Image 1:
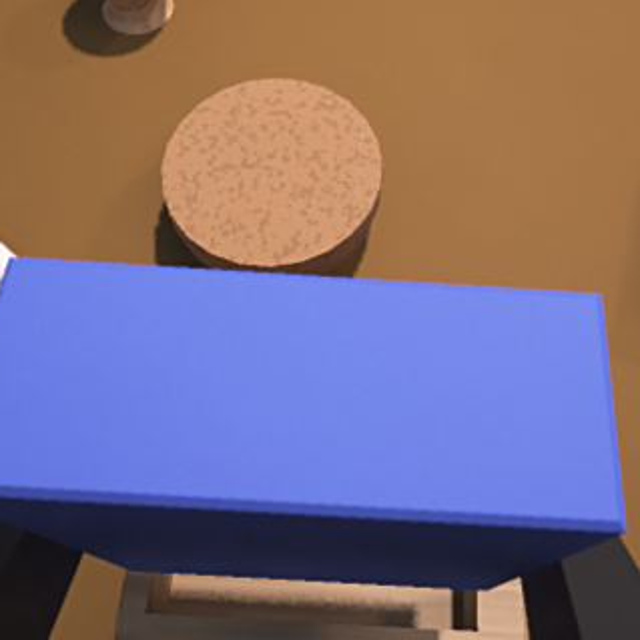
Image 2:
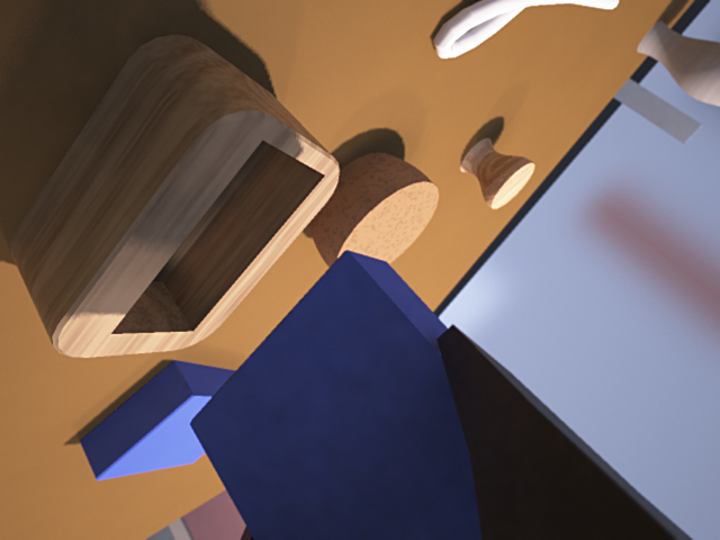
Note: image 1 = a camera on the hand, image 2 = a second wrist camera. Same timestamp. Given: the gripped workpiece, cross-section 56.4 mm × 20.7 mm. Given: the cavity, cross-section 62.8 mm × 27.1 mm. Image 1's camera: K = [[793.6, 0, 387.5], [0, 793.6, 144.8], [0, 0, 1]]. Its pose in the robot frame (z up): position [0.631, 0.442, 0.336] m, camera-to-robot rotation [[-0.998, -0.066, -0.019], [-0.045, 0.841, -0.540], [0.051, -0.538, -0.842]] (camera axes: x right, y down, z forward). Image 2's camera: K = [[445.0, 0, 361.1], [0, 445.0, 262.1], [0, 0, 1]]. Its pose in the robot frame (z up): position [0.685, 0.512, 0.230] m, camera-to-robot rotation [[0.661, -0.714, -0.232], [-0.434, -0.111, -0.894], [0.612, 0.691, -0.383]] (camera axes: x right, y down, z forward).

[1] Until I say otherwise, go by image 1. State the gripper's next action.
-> It's lined up and straight, so push it straight in.
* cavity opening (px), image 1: [318, 542]
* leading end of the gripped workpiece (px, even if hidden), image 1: [316, 511]
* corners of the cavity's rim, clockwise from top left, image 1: [172, 461], [476, 478], [478, 631], [144, 613]
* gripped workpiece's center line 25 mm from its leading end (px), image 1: [311, 484]
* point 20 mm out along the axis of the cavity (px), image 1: [316, 529]
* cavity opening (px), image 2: [222, 251]
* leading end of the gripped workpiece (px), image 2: [288, 338]
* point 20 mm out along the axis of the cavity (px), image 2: [262, 307]
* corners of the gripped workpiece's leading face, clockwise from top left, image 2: [344, 250], [381, 261], [246, 404], [192, 419]
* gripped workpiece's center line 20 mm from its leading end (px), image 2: [338, 406]
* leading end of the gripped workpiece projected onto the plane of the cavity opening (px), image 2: [226, 252]
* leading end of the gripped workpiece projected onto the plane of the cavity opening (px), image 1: [319, 534]

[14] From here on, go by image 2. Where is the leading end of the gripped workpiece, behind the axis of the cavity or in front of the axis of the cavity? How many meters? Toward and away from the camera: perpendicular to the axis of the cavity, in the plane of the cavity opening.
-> 0.0014 m behind

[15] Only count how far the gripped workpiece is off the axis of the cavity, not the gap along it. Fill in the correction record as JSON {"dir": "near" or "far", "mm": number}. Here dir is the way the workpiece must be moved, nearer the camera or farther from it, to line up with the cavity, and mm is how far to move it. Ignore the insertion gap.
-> {"dir": "near", "mm": 1.4}

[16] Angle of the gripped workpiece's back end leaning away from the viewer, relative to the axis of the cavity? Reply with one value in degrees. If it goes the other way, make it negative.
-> 0.0

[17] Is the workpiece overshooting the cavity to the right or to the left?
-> right

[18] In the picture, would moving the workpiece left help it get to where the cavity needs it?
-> Yes
